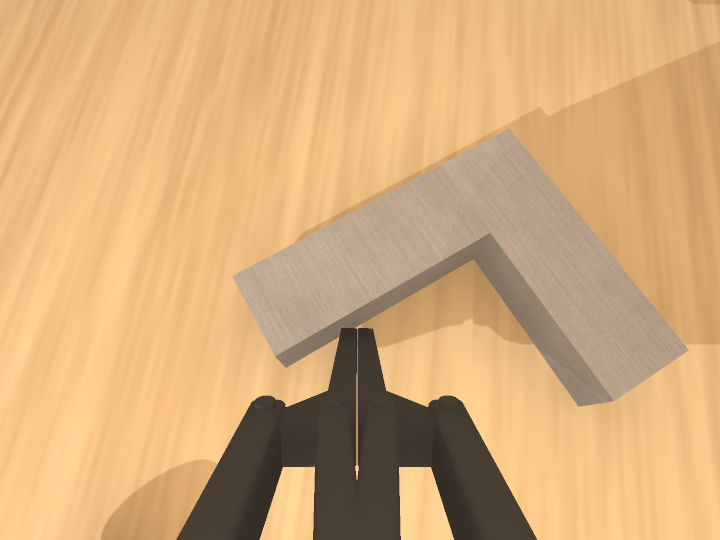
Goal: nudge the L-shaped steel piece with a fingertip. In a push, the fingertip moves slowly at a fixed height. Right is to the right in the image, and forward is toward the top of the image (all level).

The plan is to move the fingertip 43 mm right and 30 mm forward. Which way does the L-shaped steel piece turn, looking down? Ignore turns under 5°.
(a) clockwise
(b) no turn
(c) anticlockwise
b
